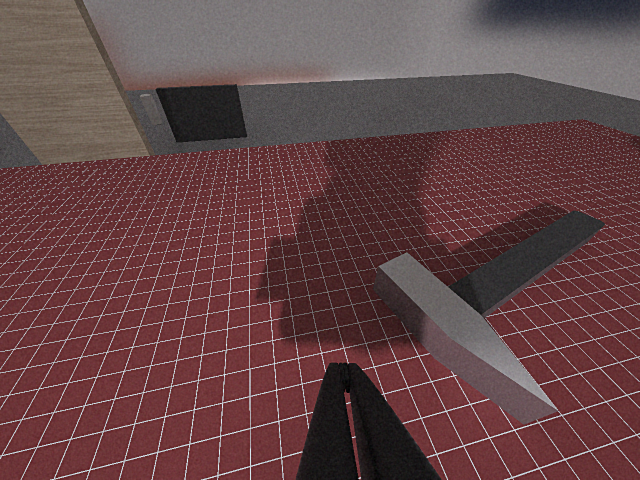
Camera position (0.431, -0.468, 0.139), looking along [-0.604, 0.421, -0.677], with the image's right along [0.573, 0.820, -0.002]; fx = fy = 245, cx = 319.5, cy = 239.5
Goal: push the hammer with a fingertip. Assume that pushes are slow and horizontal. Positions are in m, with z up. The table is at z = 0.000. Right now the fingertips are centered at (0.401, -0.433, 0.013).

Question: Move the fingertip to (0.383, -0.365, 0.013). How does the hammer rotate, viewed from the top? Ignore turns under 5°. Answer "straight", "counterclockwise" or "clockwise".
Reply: clockwise

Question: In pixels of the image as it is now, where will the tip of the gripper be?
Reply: (408, 279)

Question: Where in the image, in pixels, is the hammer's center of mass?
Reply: (446, 308)

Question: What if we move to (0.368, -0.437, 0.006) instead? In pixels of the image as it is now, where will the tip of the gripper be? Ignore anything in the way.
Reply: (301, 327)

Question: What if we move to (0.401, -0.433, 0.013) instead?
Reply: (342, 368)
